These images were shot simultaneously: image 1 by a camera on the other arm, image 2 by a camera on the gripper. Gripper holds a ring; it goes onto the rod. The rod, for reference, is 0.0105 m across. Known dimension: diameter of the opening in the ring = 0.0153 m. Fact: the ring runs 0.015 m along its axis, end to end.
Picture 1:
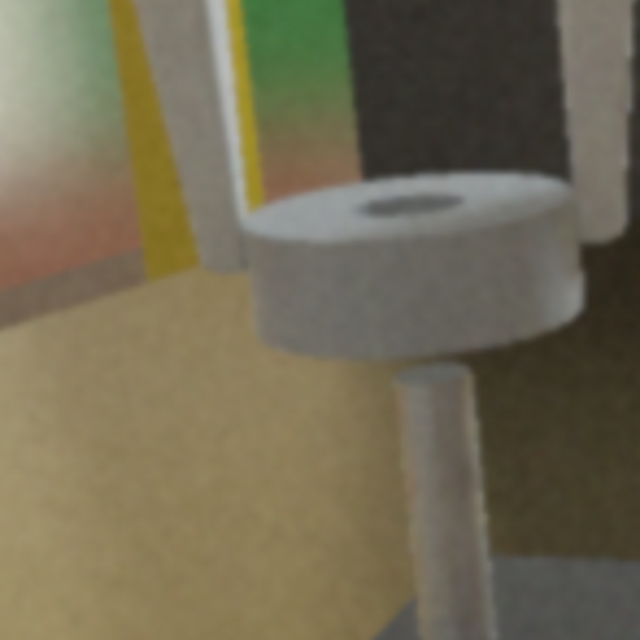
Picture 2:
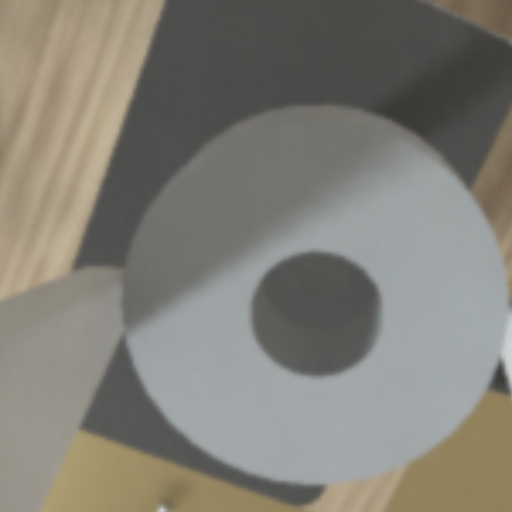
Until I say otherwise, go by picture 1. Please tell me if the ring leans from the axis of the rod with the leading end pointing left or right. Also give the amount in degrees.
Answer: left, 0.1°
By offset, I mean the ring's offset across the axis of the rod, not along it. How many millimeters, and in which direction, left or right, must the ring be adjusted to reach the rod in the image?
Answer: 1.1 mm, right
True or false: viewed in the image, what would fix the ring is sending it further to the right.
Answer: True
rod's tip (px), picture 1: (432, 374)
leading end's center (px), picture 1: (419, 317)
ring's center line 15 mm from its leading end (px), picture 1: (408, 208)
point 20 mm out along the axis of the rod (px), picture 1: (418, 229)
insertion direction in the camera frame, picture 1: [0.10, 0.95, 0.30]
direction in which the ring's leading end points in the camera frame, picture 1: [0.09, 0.95, 0.31]
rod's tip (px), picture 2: (313, 258)
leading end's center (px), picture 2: (320, 276)
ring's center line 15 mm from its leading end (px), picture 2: (317, 314)
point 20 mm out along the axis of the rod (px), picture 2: (309, 306)
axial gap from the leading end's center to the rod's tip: 8.0 mm
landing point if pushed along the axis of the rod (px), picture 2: (321, 258)
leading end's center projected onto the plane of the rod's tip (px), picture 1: (424, 374)
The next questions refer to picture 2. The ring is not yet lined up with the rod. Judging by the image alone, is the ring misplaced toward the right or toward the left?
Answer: Toward the right
